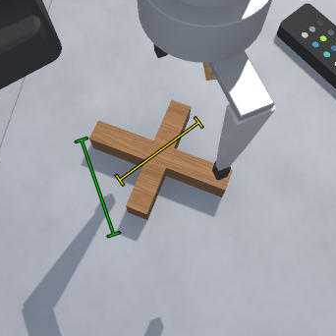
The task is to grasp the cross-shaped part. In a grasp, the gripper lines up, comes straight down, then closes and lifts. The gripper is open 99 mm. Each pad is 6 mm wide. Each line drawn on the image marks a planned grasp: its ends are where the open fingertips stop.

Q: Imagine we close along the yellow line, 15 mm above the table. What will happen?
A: It's held firmly, and lifts cleanly.
